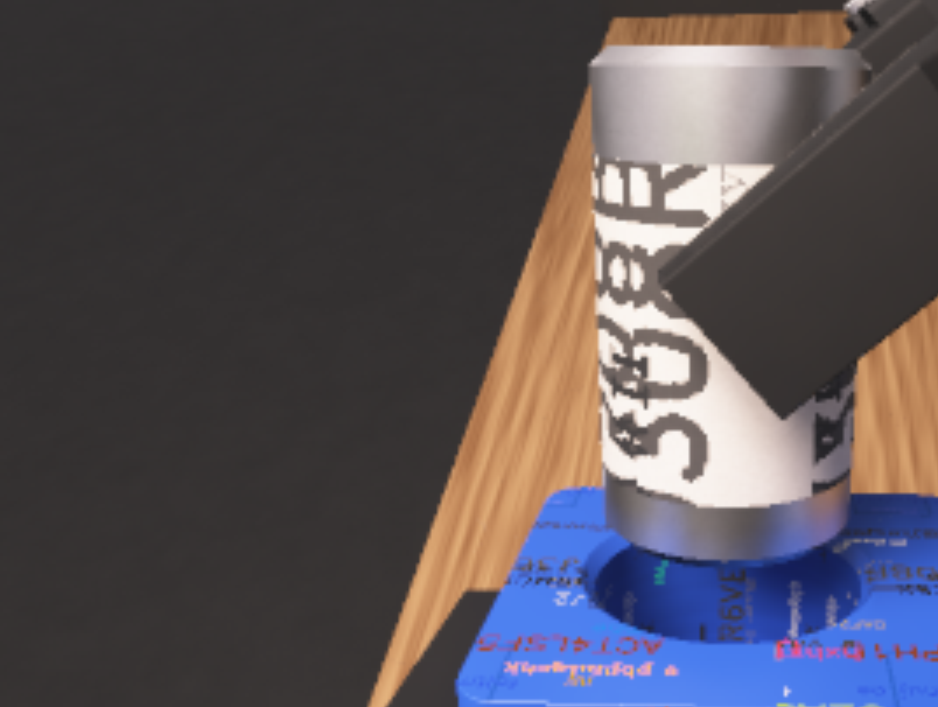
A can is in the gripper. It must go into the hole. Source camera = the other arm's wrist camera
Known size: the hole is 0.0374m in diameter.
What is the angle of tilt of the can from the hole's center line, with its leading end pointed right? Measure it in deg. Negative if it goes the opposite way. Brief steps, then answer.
Leading end at (726, 520)
50 mm back along its center line: (730, 142)
If it were straight, that would be at (731, 142)
The difference has a component of 0.7 px left
At about 8.24 px/mm, that's 0.7 / 8.24 = 0.1 mm
Its rear end leans asin(0.1 / 50) = 0° that way
So: 0

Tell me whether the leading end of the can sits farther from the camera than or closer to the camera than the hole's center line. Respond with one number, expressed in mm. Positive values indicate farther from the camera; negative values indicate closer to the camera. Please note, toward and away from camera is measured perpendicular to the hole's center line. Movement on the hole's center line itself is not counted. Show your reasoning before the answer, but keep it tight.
Leading end at (726, 520), hole at (728, 568)
Gap along the axis ≈ 8.0 mm
Pushed straight in, it lands at (725, 573)
Its miss has a component of 4.7 px closer to the camera
Scale that way ≈ 3.21 px/mm
Offset = 4.7 / 3.21 = 1.5 mm
So: -1.5

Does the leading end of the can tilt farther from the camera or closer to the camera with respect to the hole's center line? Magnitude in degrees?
0°

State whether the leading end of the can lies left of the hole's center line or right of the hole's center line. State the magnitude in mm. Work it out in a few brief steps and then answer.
Leading end at (726, 520), hole at (728, 568)
Gap along the axis ≈ 8.0 mm
Pushed straight in, it lands at (725, 573)
Its miss has a component of 3.0 px left
Scale that way ≈ 7.15 px/mm
Offset = 3.0 / 7.15 = 0.4 mm
So: Left, 0.4 mm
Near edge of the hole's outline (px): (728, 636)
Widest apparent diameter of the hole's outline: 267 px
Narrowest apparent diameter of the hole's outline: 120 px
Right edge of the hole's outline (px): (861, 570)
